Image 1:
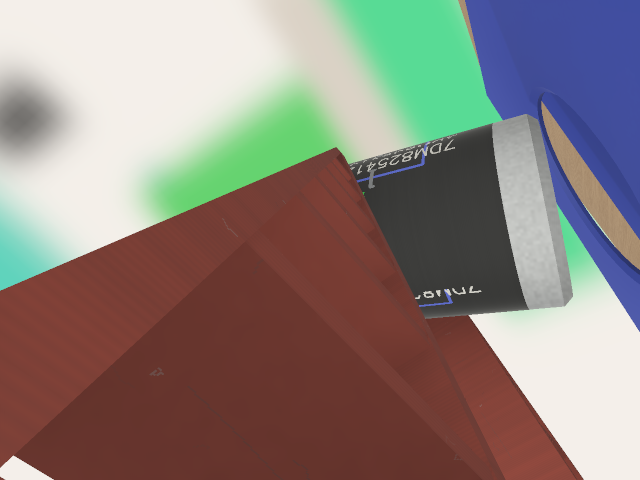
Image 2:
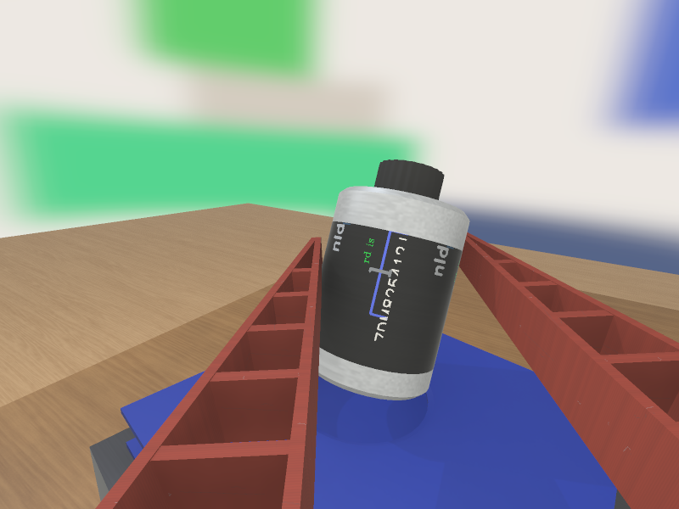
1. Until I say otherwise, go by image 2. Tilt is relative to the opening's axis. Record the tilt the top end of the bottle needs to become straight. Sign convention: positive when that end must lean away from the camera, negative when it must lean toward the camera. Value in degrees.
-16.5°

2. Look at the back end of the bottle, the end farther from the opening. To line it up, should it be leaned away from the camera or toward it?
Toward it

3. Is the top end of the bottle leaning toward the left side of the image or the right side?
Right side

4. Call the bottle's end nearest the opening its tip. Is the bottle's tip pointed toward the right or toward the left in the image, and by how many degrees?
Toward the left, 8.4°

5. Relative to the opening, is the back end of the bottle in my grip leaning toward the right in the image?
Yes

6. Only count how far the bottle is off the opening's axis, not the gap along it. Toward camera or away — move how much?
1.7 mm away from the camera.
